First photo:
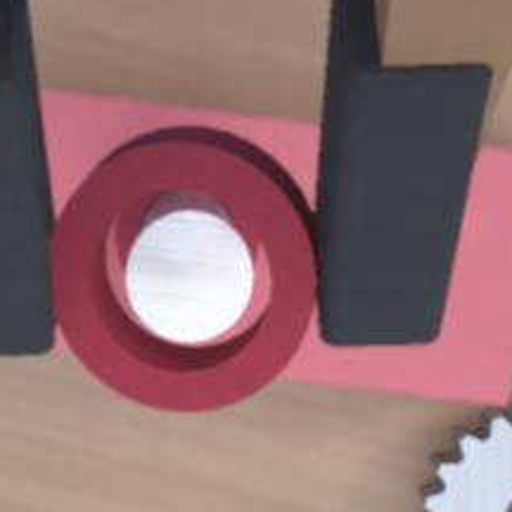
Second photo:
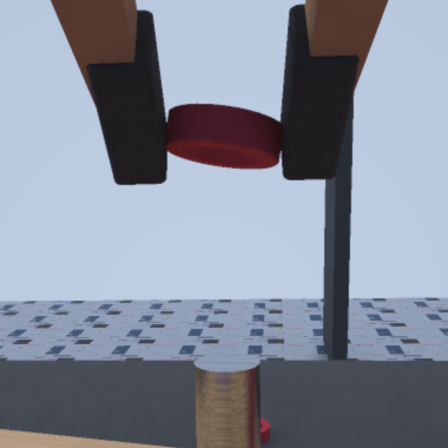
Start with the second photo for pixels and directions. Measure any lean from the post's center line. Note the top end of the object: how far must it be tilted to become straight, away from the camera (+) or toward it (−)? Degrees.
-11°
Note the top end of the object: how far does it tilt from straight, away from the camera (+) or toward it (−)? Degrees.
11°
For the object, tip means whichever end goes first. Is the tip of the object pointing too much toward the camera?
Yes
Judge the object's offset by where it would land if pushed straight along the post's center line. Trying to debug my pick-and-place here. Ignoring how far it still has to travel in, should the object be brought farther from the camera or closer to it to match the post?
Farther
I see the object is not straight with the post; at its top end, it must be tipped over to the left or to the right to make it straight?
It must be tipped to the left.
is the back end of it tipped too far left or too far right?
right
